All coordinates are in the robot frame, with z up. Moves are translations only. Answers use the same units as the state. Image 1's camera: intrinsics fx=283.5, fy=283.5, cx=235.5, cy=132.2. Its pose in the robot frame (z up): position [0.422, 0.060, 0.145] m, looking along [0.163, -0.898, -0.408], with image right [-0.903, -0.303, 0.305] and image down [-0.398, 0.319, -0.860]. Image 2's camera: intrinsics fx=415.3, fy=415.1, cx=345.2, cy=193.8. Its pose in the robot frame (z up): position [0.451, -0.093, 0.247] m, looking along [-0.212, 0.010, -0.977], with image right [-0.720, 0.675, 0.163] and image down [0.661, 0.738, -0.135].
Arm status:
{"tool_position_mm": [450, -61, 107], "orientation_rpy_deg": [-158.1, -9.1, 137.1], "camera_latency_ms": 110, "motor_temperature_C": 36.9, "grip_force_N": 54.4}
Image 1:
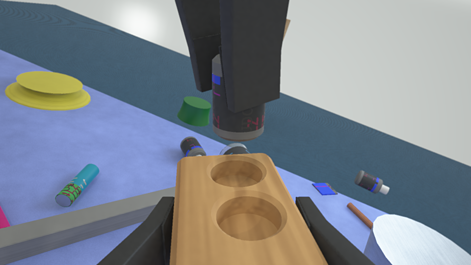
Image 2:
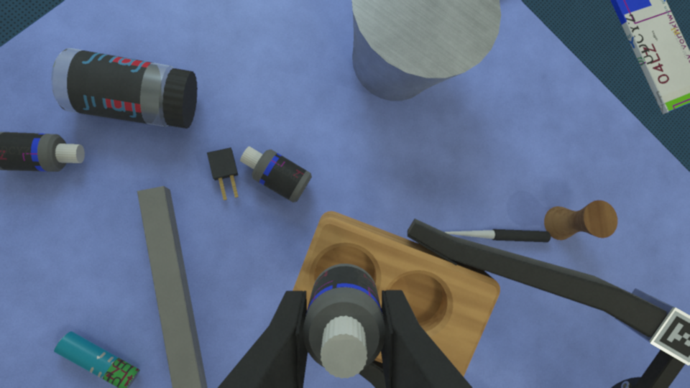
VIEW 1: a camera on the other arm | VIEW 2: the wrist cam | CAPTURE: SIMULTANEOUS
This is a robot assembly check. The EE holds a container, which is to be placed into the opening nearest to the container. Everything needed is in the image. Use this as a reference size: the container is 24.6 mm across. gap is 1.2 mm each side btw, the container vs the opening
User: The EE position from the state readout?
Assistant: [450, -61, 107]
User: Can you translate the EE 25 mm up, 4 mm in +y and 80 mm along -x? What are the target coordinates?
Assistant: [370, -57, 132]
